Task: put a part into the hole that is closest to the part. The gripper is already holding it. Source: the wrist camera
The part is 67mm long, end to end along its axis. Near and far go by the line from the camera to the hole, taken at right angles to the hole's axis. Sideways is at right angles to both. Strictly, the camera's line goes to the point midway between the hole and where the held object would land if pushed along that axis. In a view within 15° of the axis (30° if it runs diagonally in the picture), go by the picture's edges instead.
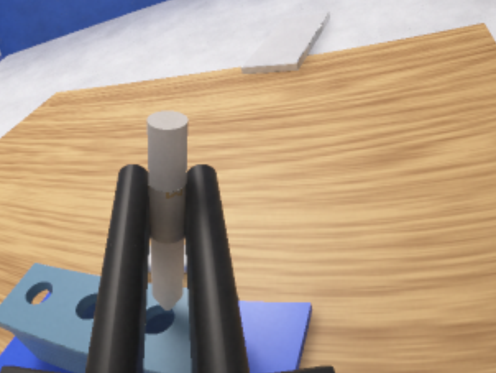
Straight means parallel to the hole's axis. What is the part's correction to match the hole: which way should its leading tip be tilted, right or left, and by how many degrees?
Right, 18 degrees

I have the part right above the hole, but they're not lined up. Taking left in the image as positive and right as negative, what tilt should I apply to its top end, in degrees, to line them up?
18°

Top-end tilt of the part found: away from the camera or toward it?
The top end is tilted 9° toward the camera.

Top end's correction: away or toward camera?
away

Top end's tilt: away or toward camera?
toward

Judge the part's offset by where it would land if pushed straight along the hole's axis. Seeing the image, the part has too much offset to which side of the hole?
The right

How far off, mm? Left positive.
-5 mm

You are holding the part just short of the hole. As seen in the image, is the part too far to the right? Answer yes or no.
Yes

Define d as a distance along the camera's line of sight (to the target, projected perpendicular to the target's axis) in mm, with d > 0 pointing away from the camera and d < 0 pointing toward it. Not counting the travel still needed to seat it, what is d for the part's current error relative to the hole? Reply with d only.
1

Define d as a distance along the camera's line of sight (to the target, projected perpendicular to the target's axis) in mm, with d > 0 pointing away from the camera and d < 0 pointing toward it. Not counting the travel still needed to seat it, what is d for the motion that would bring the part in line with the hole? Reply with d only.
-1
